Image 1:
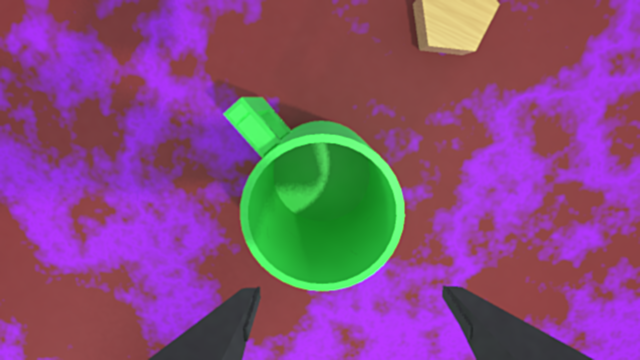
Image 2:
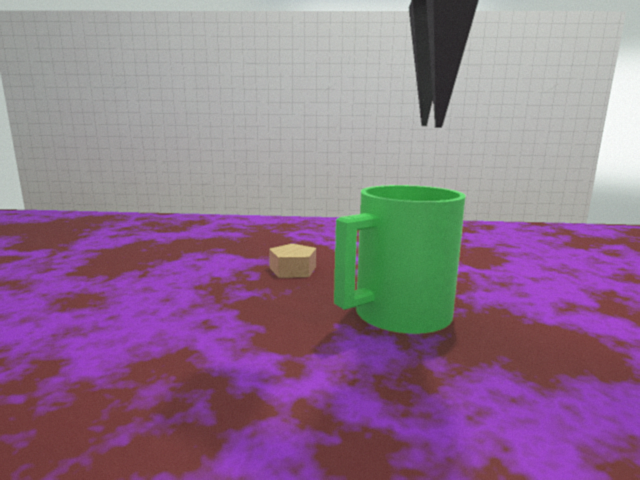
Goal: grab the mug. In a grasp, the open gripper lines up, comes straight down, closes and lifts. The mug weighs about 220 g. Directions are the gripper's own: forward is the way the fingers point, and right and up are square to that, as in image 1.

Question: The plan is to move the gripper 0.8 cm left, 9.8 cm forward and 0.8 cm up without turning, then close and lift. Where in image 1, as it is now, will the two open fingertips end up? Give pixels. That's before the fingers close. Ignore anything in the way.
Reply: [273, 195] and [376, 194]

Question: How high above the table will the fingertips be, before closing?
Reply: 4.5 cm

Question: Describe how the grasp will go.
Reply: A finger hits the mug on the way in.

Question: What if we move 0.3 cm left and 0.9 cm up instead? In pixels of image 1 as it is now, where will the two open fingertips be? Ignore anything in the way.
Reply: [251, 268] and [435, 267]

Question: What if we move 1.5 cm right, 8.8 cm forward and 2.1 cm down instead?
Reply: [310, 246] and [414, 245]
